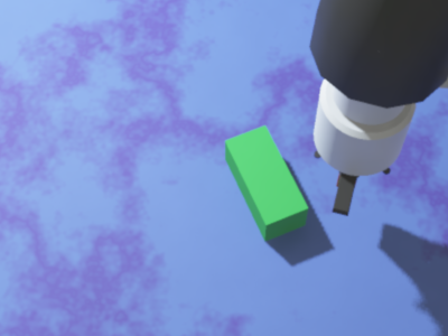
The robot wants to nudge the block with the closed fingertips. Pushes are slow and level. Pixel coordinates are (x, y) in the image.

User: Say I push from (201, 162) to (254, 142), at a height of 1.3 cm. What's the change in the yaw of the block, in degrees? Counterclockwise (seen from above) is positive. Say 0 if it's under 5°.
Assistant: -33

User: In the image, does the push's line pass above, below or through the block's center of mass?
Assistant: Above it

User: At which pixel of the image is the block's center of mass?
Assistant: (265, 183)
